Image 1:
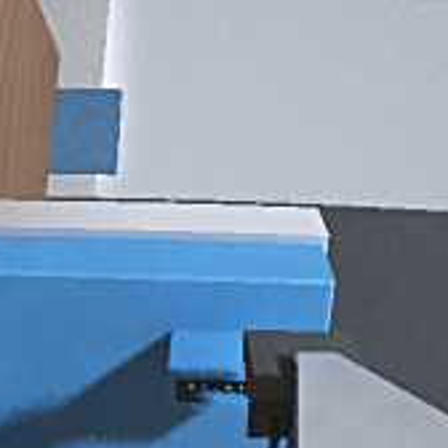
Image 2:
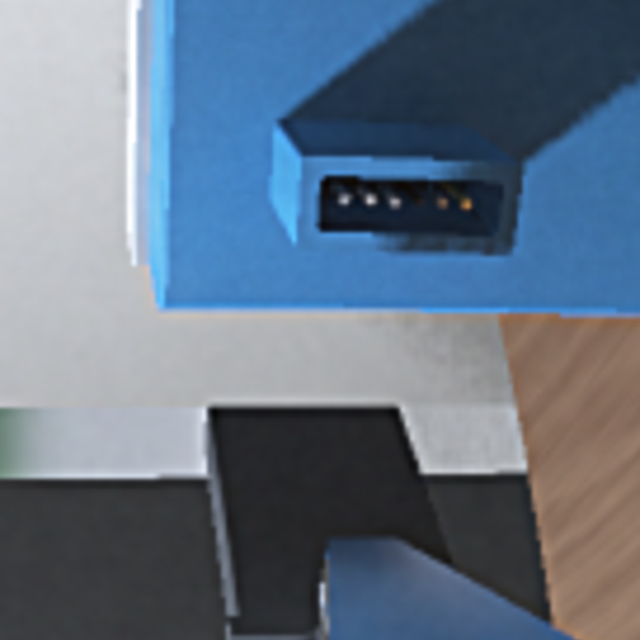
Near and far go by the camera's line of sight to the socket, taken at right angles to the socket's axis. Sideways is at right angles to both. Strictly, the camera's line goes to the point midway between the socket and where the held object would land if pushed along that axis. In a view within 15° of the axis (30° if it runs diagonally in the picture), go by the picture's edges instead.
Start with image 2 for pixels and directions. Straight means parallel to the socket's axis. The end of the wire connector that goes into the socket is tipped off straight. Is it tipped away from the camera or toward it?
toward

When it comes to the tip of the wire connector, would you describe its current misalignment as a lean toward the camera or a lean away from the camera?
Toward

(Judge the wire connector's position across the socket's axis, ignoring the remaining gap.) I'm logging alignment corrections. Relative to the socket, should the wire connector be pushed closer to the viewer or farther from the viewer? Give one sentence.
It should be pushed closer to the viewer.

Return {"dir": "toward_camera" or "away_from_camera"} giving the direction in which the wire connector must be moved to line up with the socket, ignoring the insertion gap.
{"dir": "toward_camera"}

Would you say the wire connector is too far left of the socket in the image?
Yes

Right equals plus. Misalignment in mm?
-19.5 mm

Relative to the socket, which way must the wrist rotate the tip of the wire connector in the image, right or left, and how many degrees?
Left, 6 degrees

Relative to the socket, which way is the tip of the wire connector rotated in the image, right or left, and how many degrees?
Right, 6 degrees

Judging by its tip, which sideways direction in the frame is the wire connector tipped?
Right
